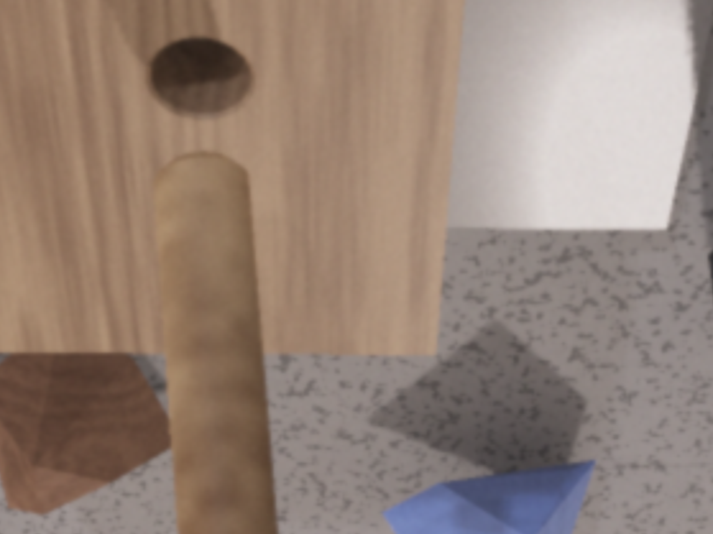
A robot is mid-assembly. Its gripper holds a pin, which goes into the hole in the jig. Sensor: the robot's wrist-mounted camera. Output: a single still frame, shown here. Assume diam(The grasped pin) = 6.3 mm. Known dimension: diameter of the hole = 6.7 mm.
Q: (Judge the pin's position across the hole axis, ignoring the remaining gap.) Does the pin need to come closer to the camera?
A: Yes.

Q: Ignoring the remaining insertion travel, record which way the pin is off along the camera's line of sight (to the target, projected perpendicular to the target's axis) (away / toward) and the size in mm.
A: Away, 2.7 mm

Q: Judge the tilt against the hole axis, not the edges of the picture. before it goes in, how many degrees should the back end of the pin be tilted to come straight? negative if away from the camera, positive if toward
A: +17°

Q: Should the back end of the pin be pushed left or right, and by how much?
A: Left, 7°

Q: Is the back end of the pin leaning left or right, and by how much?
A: Right, 7°
